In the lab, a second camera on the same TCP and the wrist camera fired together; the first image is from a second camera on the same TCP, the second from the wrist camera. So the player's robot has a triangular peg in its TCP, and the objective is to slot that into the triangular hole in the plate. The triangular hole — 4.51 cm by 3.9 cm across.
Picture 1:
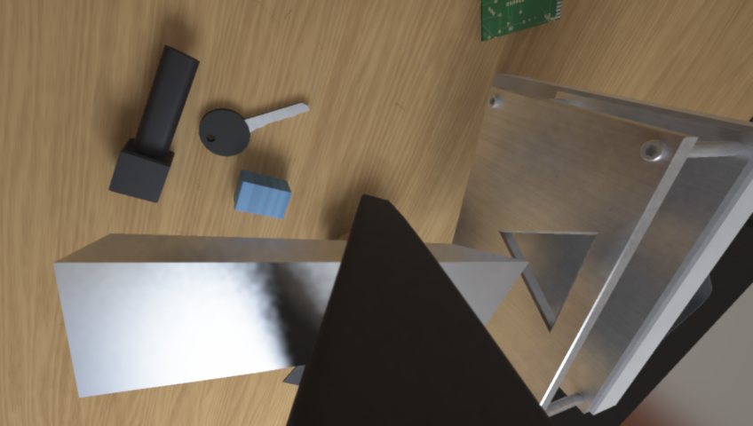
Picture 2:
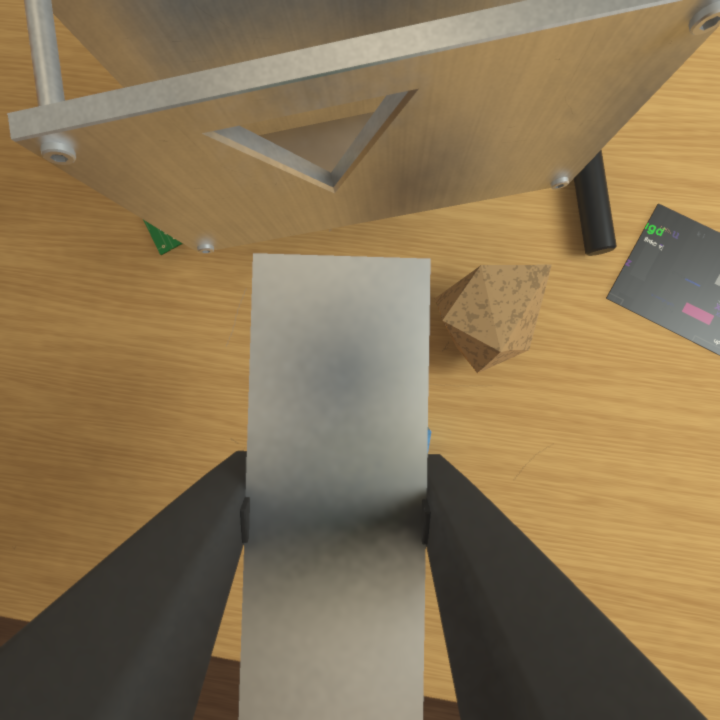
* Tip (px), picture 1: x=481, y=281
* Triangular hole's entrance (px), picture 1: x=543, y=265
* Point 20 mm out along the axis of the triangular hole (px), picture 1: x=505, y=272
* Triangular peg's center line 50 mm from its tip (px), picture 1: x=359, y=285
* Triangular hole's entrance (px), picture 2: x=319, y=146
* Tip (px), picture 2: x=342, y=268
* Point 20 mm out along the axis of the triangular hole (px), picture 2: x=331, y=223
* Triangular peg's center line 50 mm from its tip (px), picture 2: x=338, y=473
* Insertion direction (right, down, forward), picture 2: [-0.16, -0.99, 0.03]
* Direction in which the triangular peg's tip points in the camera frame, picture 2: [0.02, -1.00, 0.03]
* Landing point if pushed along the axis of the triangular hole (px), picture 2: x=322, y=143
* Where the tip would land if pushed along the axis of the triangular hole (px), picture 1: x=544, y=268

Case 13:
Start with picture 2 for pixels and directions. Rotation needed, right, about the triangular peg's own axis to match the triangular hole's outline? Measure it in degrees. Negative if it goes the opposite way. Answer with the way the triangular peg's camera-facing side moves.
-6

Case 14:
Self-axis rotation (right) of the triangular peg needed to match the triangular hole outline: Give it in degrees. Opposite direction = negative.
-6

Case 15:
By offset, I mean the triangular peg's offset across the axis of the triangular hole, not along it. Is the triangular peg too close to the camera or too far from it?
Too close

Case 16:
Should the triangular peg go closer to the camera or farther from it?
Farther

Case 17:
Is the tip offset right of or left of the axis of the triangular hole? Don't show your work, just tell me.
Right

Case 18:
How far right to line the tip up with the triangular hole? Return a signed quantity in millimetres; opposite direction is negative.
-1.0

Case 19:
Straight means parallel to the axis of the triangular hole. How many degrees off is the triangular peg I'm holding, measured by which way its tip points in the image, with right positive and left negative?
10°

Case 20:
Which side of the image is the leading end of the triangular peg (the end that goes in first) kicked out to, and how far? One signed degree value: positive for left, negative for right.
-10°

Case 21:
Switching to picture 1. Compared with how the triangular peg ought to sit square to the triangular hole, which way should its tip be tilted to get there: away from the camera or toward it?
Toward it
